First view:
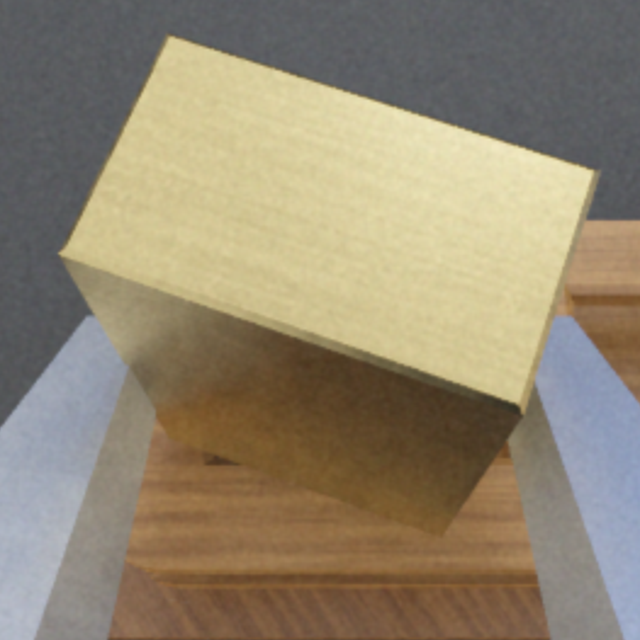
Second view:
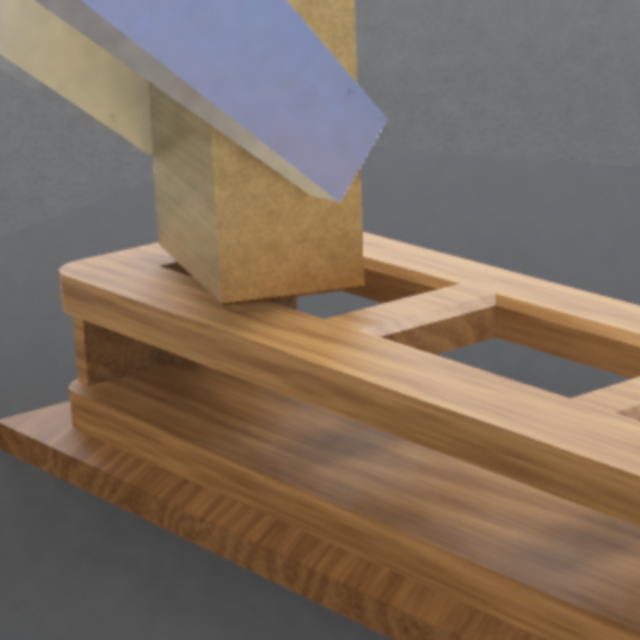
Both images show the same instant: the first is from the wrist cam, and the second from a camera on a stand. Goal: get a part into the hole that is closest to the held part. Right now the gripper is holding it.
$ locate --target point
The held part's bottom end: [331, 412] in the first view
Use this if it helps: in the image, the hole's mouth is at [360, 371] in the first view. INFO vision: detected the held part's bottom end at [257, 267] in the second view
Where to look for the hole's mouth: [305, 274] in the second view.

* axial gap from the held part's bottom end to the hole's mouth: 1.6 mm
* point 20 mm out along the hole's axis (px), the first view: [365, 324]

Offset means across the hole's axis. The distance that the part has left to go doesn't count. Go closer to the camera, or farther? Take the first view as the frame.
Farther.

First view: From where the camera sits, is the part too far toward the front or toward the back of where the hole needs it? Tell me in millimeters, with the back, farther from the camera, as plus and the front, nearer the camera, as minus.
-6.5 mm
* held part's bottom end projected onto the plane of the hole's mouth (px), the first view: [331, 415]

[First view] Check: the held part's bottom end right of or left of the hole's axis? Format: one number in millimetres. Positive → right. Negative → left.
-3.7
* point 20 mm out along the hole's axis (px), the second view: [300, 147]

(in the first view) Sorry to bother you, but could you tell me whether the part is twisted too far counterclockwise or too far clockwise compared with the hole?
Clockwise

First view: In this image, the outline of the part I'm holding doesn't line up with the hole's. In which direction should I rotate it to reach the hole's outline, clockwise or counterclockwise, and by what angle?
Counterclockwise, 20°.

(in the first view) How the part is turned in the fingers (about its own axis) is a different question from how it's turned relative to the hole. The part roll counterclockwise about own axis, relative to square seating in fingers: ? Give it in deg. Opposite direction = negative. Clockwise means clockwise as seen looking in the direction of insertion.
-20
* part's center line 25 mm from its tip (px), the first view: [332, 357]
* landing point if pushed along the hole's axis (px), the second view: [257, 277]
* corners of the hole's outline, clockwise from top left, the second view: [169, 265], [288, 238], [448, 283], [325, 315]
